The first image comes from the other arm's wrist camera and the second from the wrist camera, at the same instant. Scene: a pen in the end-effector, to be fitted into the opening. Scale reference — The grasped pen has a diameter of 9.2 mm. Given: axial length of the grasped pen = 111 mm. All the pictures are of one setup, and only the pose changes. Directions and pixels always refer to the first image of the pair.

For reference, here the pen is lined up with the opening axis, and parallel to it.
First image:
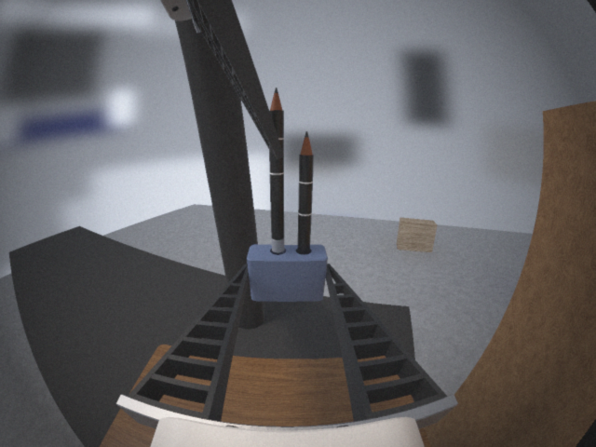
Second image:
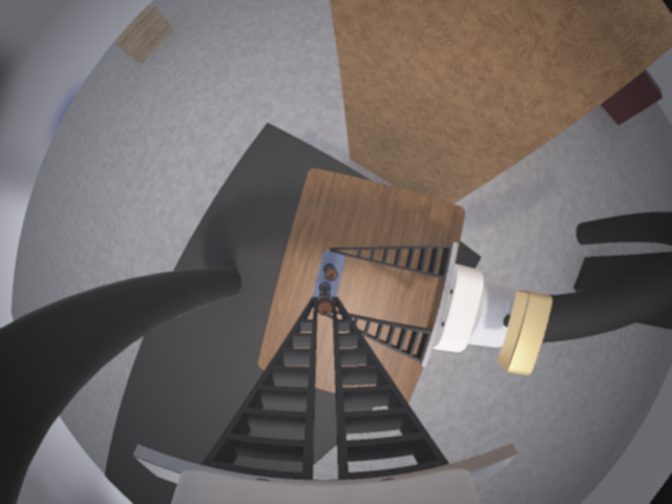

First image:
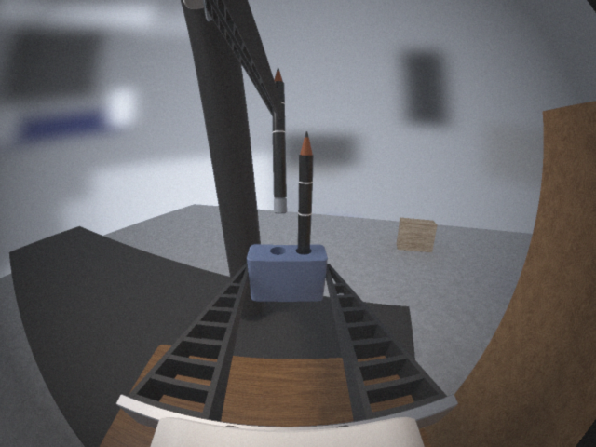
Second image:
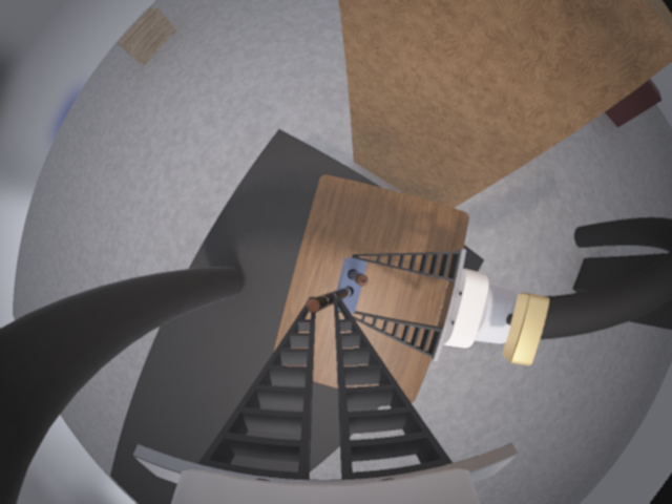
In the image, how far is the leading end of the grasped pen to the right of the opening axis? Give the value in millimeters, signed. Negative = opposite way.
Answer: 2.2
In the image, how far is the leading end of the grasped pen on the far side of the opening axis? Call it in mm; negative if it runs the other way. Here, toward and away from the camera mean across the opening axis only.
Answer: 5.2
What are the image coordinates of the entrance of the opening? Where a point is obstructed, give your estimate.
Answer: (278, 250)

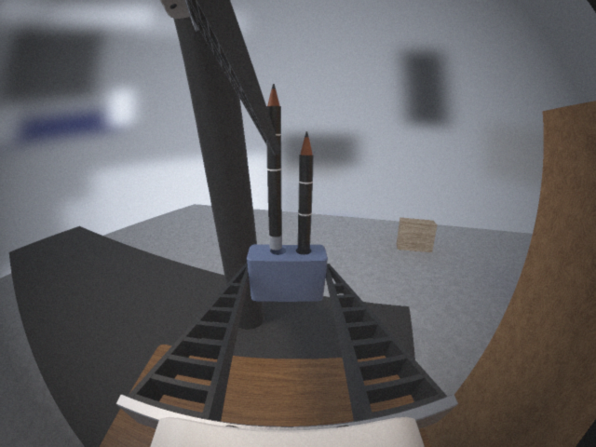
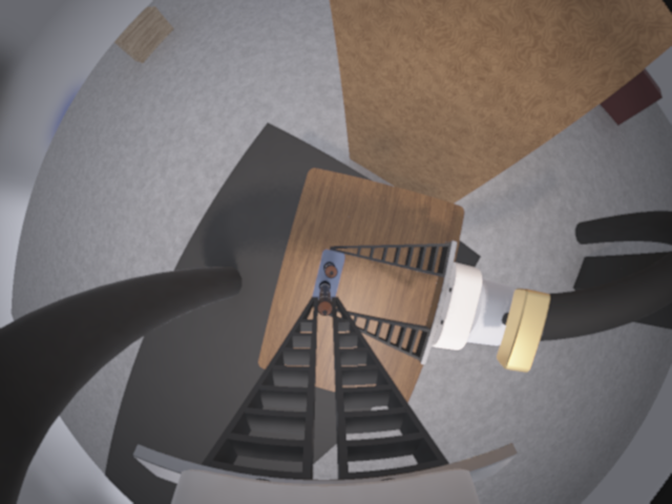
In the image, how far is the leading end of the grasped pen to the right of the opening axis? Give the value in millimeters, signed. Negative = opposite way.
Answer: -1.5
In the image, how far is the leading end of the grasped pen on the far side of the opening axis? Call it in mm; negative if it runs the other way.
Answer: -0.3
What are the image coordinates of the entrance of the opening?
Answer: (278, 250)

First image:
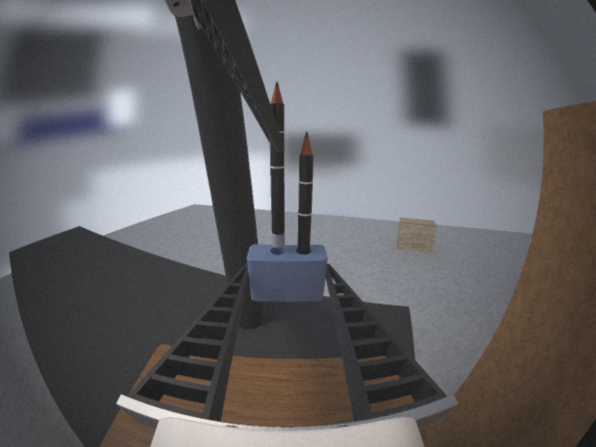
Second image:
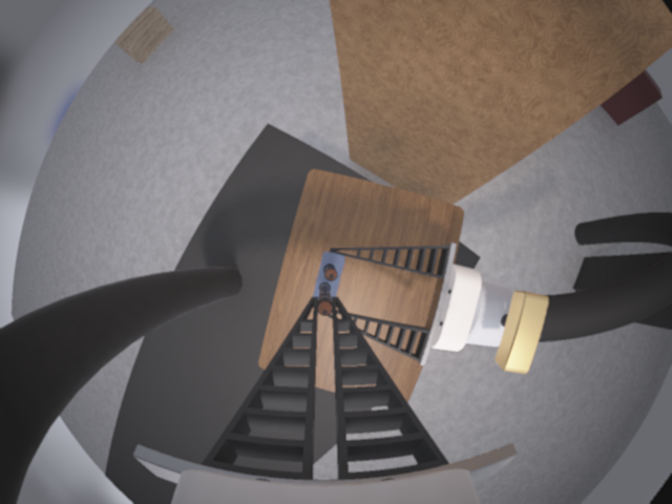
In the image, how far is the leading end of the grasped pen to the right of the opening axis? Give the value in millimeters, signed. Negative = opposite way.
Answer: 0.4
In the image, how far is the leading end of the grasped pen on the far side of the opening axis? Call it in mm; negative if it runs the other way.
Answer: 0.1
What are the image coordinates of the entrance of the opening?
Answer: (278, 250)

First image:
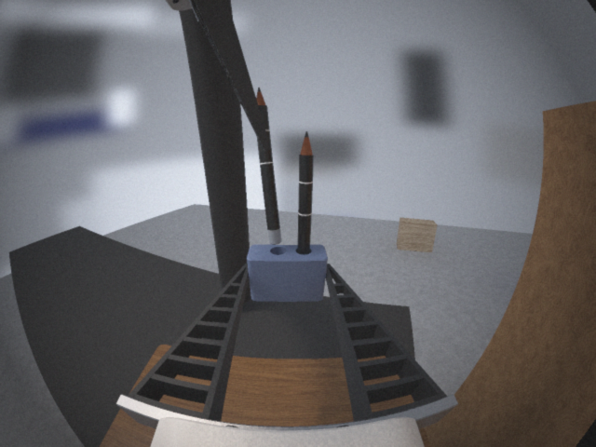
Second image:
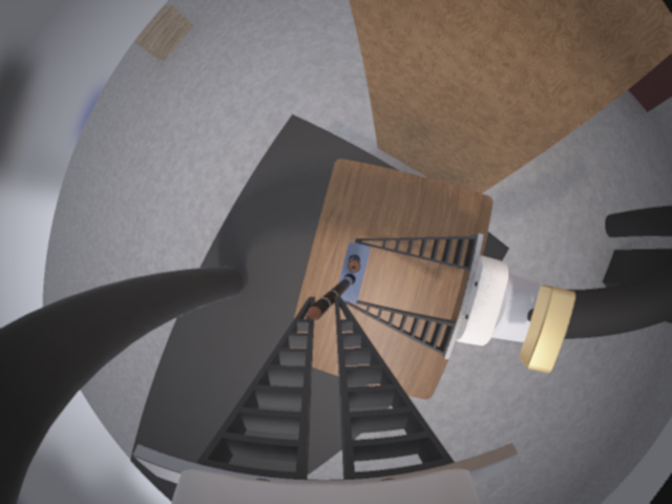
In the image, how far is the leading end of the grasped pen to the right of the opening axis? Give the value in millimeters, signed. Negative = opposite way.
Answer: -1.7
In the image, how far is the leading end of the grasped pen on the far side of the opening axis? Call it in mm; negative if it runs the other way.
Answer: 1.6
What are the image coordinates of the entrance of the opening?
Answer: (278, 250)

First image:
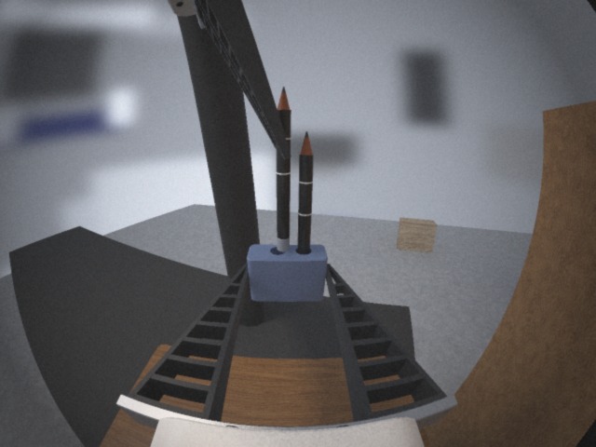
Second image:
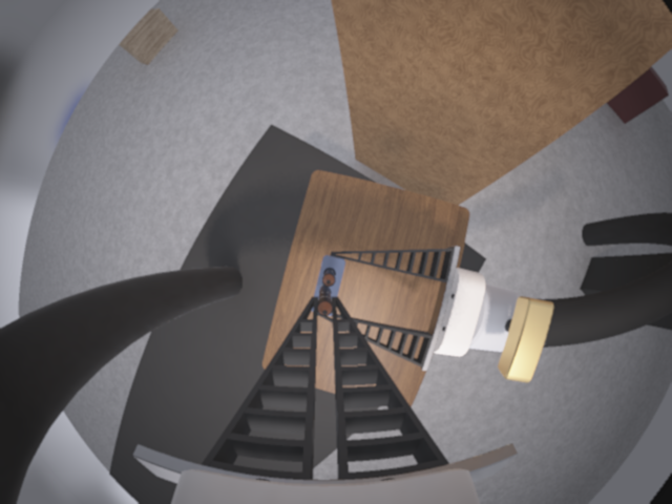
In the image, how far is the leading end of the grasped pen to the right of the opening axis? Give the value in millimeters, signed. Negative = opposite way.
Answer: 3.8
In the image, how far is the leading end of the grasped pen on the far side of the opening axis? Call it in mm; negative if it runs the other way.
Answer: 1.0
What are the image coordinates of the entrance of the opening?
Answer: (278, 250)
